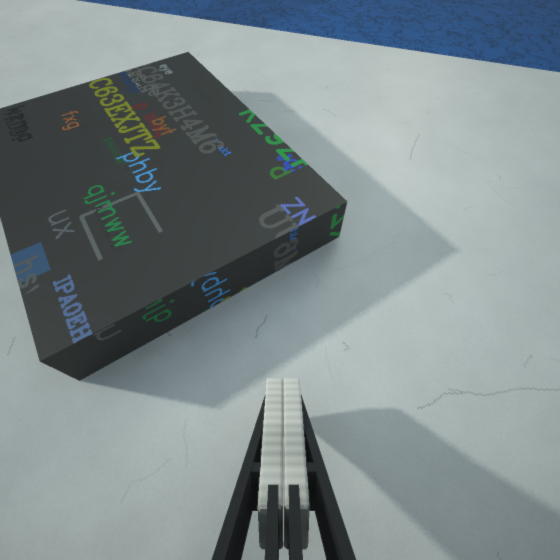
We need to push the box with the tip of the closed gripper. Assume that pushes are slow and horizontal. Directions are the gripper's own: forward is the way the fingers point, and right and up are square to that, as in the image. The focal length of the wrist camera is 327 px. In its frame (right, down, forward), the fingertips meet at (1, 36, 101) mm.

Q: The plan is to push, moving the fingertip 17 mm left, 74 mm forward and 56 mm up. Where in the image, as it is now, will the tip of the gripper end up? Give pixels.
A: (245, 185)

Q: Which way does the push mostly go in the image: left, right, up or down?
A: up

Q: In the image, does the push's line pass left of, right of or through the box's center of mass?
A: Right of it

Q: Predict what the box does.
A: It slides, and turns counterclockwise by about 20° (seen from above).

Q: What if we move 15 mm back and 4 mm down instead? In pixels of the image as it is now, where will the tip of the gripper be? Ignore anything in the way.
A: (283, 442)

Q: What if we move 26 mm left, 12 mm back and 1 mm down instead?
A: (187, 429)

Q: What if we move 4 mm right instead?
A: (295, 394)

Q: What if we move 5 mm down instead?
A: (283, 407)
